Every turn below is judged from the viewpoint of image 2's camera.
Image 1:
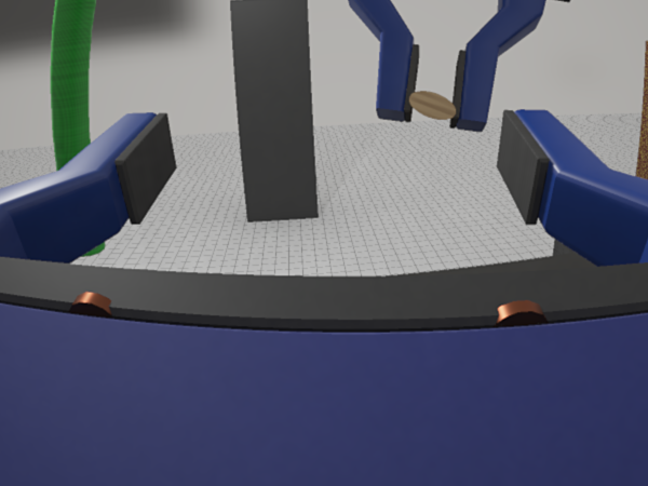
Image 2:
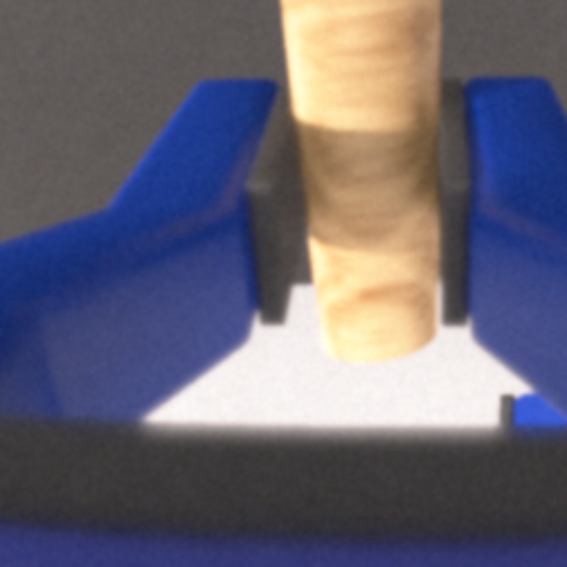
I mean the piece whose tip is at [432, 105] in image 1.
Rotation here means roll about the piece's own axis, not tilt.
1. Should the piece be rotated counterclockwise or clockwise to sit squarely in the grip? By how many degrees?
Clockwise, 13°
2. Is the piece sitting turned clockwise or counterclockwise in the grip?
Counterclockwise
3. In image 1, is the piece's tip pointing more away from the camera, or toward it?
Toward
